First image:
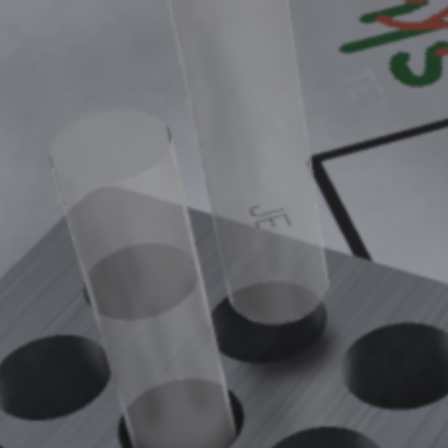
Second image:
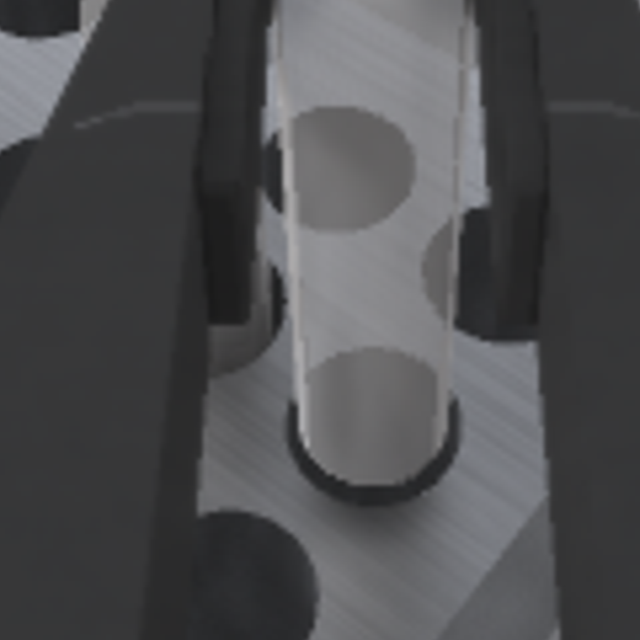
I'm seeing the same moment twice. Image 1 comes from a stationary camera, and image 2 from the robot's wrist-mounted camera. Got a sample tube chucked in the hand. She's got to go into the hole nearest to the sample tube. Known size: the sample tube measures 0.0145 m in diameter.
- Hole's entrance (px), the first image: (267, 321)
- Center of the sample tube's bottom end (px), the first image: (279, 293)
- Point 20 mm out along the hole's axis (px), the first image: (247, 214)
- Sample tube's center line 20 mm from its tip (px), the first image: (260, 182)
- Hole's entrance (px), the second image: (373, 424)
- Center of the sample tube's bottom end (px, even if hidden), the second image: (373, 422)
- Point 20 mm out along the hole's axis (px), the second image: (373, 316)
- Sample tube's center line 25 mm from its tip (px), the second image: (373, 280)
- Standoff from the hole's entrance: 4.9 mm
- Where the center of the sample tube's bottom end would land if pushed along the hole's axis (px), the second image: (373, 446)
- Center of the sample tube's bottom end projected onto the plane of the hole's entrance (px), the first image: (283, 318)

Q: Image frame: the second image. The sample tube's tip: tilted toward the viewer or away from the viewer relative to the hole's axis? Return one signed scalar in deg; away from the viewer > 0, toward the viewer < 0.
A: 0
